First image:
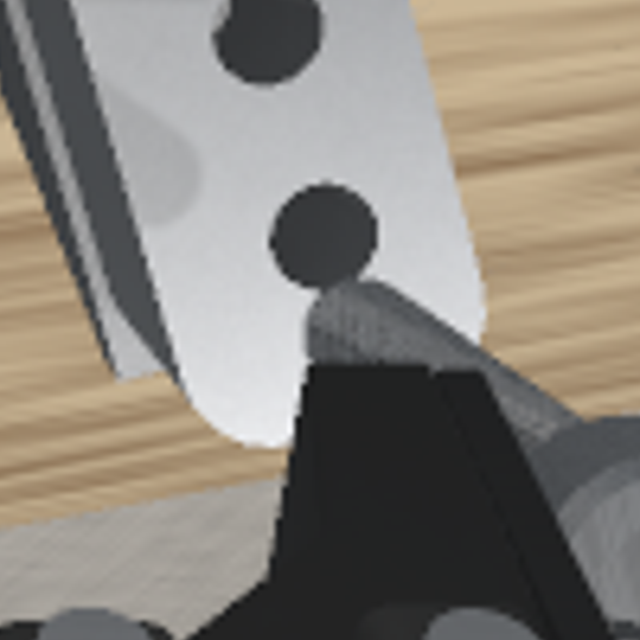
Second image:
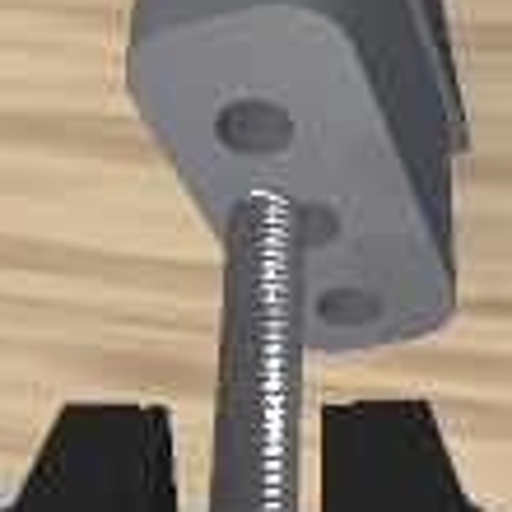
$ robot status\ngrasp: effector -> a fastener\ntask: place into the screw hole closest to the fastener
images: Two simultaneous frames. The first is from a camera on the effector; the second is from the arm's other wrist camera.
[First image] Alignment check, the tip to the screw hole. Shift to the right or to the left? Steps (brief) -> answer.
Tip at [356, 330], screw hole at [323, 237]
Gap along the axis ≈ 15.1 mm
Pushed straight in, it lands at [295, 281]
Its miss has a component of 25.6 px to the left
Scale that way ≈ 12.83 px/mm
Offset = 25.6 / 12.83 = 2.0 mm
So: right
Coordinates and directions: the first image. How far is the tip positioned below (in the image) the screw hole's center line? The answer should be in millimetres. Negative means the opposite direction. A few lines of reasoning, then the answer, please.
Tip at [356, 330], screw hole at [323, 237]
Gap along the axis ≈ 15.1 mm
Pushed straight in, it lands at [295, 281]
Its miss has a component of 44.2 px toward the bottom of the picture
Scale that way ≈ 12.65 px/mm
Offset = 44.2 / 12.65 = 3.5 mm
So: 3.5
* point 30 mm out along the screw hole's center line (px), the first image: [466, 335]
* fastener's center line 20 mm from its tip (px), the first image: [460, 413]
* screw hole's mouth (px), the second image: [254, 128]
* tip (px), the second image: [266, 214]
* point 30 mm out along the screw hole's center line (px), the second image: [242, 358]
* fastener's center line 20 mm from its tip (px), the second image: [259, 382]
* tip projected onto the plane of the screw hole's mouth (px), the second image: [271, 104]
